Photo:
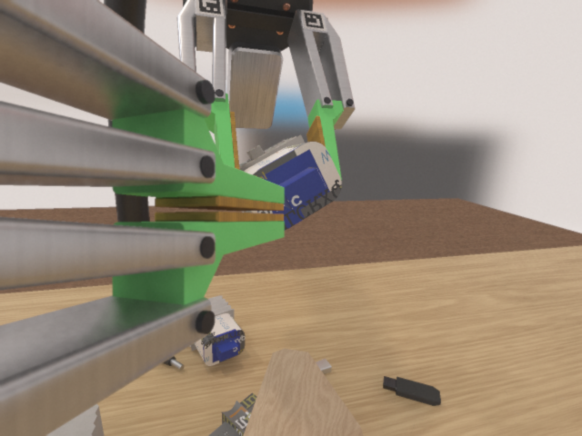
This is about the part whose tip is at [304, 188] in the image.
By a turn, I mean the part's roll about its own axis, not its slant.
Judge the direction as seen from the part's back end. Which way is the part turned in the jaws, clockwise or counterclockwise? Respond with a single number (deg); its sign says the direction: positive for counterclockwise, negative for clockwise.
-29

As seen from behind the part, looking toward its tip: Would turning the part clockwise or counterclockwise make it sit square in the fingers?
Counterclockwise
